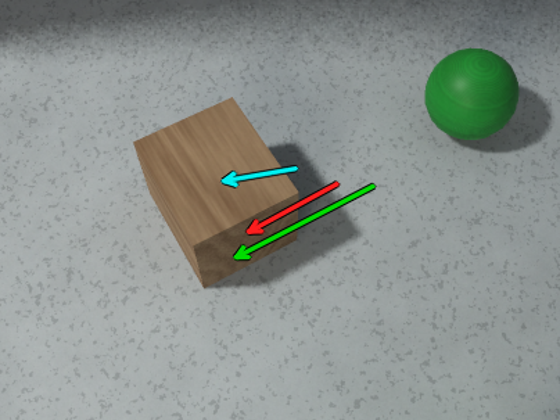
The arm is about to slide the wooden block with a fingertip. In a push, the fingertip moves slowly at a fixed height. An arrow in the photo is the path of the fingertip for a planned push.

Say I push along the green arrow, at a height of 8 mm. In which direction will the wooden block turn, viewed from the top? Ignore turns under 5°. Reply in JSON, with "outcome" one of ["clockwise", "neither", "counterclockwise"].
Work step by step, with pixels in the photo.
The push goes from (373, 186) to (236, 257).
In the photo, it goes mostly left.
The center of mass is at (218, 192). Projected to the push's height, it's at (220, 208).
The push's line passes below the center of mass.
Pushing left, below the center of mass, turns it clockwise.
Answer: {"outcome": "clockwise"}
